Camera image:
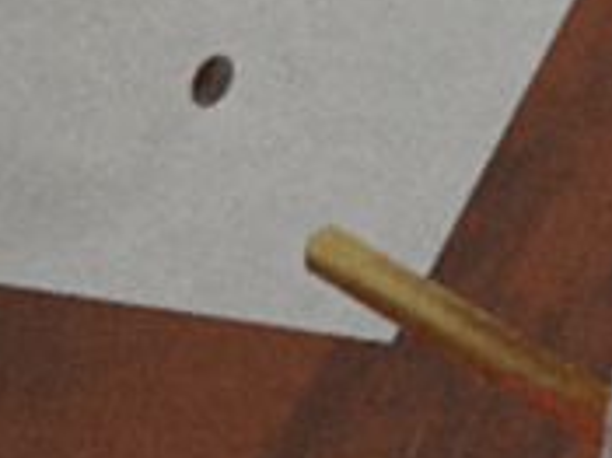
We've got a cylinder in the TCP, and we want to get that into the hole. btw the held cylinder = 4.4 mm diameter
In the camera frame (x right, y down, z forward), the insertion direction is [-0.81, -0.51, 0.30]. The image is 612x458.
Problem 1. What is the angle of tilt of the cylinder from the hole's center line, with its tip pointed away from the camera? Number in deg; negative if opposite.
1
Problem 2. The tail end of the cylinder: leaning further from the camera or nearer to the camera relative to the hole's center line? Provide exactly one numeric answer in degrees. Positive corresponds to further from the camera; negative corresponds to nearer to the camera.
-1
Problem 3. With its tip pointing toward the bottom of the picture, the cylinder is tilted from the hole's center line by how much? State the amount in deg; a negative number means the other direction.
1
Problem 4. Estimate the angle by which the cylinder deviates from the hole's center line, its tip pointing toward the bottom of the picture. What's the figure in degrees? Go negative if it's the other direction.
1
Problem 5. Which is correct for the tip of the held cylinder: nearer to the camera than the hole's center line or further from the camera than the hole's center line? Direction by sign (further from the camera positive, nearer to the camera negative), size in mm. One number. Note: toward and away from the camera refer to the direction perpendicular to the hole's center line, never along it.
7.0
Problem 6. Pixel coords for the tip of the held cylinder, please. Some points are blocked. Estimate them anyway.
(316, 244)
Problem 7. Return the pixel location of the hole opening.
(212, 81)
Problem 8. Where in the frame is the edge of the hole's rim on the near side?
(196, 70)
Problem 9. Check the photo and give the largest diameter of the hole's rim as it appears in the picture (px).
59
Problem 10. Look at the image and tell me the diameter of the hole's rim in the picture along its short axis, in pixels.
38
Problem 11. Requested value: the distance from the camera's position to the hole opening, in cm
13.4 cm
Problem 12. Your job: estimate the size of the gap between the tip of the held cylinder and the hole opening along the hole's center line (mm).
11.3
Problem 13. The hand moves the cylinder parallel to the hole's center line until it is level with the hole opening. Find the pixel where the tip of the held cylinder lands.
(214, 179)
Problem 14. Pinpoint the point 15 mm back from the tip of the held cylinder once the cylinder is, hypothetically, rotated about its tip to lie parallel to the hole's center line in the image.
(459, 336)
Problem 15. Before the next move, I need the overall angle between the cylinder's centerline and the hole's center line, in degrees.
2
